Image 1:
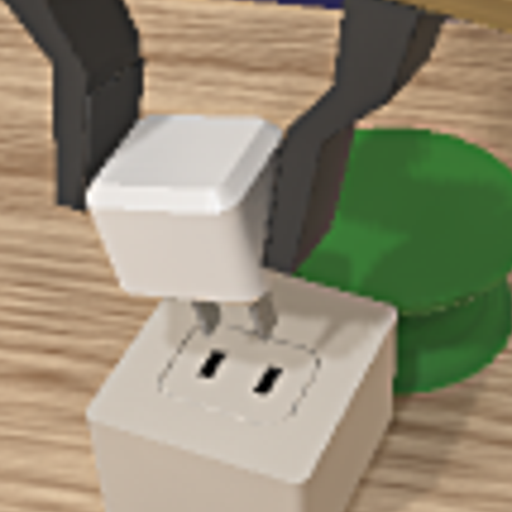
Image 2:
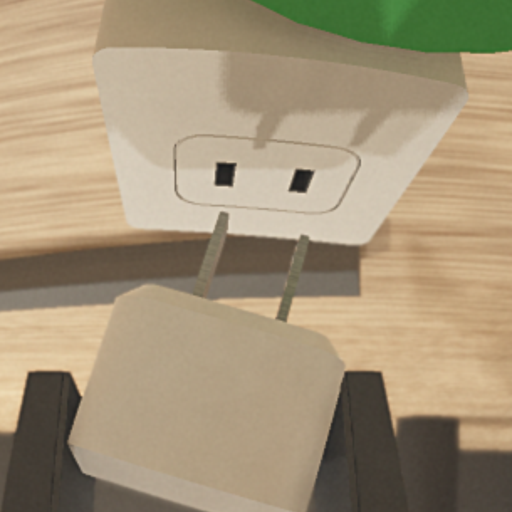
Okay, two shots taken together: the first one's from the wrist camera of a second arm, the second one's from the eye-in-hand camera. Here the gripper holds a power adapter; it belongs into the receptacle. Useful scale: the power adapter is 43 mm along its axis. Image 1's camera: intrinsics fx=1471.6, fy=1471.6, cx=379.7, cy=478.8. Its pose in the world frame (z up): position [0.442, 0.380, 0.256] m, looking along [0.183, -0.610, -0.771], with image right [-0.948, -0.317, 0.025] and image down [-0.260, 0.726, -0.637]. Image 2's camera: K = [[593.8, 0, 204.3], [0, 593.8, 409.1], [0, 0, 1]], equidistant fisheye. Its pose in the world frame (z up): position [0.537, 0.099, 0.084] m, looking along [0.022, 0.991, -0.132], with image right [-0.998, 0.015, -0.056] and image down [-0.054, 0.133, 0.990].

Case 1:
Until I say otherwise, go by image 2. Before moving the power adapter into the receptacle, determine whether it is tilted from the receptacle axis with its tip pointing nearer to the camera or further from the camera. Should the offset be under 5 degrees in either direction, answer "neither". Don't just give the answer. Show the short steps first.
If it were straight, the power adapter would be seen about 65° from end-on
It's seen about 64° from end-on
Its tail end leans 65 - 64 = 1° nearer to the camera, so its tip points further from the camera
Answer: neither
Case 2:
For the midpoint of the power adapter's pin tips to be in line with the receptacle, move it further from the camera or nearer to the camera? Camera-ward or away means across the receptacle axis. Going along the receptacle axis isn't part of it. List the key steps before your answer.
Image 2: tip at [263, 230], receptacle at [263, 177]
Image 1: tip at [241, 330], receptacle at [240, 372]
Let g be the gap along the axis, d the offset away from image 2's camera, and s the offset to the right in image 2
s ≈ 0.3 mm
In image 2 it looks 8.3 mm out along the axis: 0.86 g + 0.5 d = 8.3
In image 1 it looks 8.5 mm out along the axis: 0.69 g - 0.67 d - 0.26 s = 8.5
Solving: g = 10.7 mm, d = -1.8 mm
Answer: Further
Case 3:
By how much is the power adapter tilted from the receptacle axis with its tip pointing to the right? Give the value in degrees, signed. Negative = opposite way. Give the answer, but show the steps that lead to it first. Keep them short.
Tip at [263, 230]
30 mm back along its center line: [208, 413]
If it were straight, that would be at [256, 421]
The difference has a component of 48.6 px to the left
At about 6.93 px/mm, that's 48.6 / 6.93 = 7.0 mm
Its tail end leans asin(7.0 / 30) = 13° that way, so its tip points to the right
Answer: 13
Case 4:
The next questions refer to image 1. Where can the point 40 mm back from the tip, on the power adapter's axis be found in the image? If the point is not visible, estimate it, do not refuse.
[184, 165]
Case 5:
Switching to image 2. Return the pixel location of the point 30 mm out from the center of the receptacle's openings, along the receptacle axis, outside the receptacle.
[257, 352]
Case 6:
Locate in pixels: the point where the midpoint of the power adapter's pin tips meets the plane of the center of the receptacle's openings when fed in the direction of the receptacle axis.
[264, 172]
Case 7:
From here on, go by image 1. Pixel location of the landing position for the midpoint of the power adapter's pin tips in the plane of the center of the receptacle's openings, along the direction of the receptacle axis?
[243, 366]
